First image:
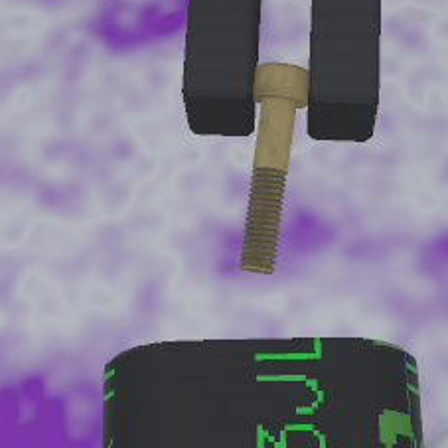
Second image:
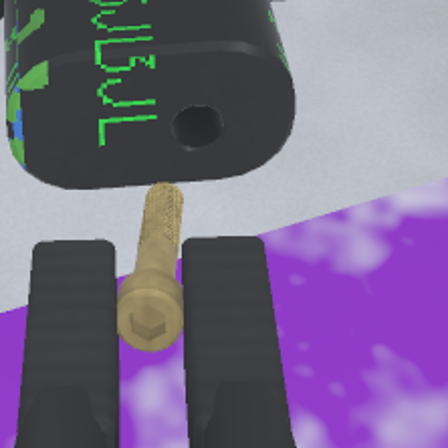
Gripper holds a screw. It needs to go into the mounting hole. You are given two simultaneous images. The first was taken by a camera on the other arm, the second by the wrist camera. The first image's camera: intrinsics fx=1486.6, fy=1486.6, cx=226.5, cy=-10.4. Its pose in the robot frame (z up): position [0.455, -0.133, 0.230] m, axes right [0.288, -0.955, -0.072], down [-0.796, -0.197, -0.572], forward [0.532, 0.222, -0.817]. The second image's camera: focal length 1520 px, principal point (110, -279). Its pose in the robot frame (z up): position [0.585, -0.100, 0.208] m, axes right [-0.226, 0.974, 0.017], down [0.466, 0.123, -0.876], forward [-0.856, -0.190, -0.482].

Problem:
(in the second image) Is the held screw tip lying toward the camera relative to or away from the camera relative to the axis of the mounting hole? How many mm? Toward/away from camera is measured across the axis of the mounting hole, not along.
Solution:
toward, 0.6 mm
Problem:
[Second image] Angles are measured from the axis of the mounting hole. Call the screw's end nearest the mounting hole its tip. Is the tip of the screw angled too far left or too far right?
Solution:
Too far right
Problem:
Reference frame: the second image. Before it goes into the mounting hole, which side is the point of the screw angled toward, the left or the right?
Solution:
It's angled toward the right.
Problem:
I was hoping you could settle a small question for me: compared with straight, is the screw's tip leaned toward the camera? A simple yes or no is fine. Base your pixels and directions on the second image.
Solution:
No
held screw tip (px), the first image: (256, 271)
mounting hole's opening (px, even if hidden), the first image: (211, 371)
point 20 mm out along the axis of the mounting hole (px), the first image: (209, 135)
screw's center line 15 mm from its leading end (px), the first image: (281, 88)
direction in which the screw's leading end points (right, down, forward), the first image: [-0.14, 0.95, -0.28]
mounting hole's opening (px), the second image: (197, 128)
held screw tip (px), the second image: (164, 198)
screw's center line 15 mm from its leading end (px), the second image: (150, 308)
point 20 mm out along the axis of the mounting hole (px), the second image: (234, 317)
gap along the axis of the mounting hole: 7.9 mm
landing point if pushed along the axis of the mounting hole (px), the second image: (154, 130)
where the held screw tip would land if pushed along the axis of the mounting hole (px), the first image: (258, 369)
